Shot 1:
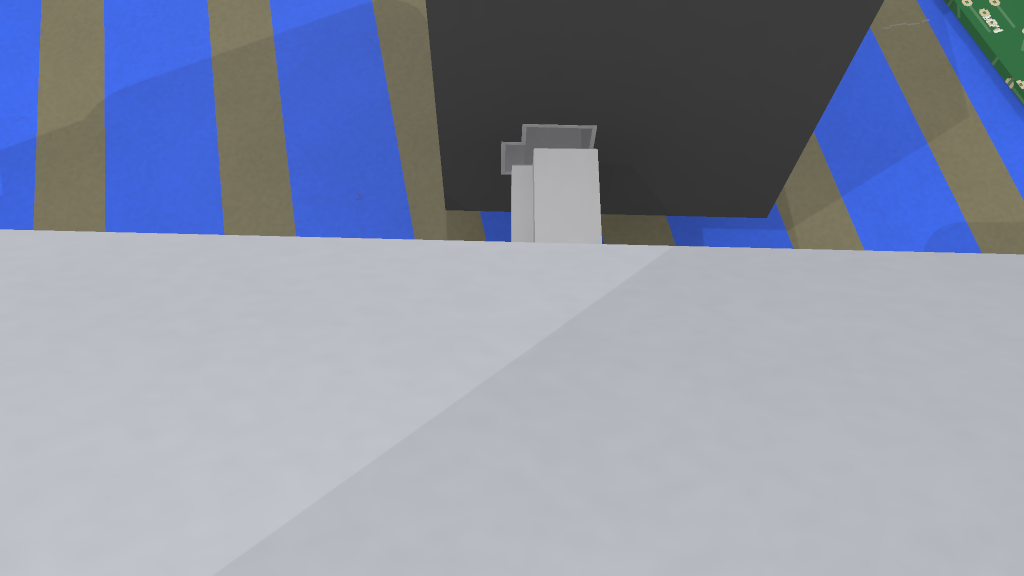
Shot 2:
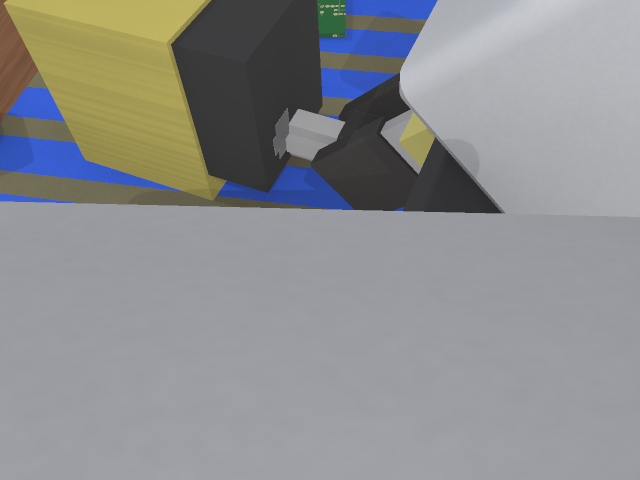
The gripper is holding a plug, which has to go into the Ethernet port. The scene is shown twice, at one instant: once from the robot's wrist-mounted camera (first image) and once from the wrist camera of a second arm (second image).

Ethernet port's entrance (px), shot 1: [555, 159]
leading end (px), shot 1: [561, 175]
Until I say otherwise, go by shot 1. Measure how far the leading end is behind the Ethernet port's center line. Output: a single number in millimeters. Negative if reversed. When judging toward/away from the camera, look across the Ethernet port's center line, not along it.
-1.2
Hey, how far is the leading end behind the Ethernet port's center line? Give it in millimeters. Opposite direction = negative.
-1.2
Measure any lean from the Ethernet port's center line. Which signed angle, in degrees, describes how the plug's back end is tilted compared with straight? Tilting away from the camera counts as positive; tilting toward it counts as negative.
+3°
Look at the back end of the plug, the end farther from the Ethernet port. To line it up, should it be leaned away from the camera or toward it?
Toward it
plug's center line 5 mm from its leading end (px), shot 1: [562, 216]
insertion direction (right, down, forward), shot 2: [-0.92, -0.30, 0.27]
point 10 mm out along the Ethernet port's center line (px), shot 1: [556, 237]
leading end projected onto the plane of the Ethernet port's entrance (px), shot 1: [561, 153]
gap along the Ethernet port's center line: 3.0 mm
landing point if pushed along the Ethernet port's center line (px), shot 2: [284, 129]
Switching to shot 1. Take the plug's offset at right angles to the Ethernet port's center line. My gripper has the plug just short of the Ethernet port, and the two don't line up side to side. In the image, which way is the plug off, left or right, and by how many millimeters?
Right, 0.6 mm
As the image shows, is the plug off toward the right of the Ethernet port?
Yes
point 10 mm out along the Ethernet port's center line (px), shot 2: [316, 142]
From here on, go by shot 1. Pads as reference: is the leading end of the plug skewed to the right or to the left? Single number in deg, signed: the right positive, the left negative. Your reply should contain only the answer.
-1
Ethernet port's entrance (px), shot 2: [283, 133]
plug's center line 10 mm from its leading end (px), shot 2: [326, 141]
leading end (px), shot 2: [293, 131]
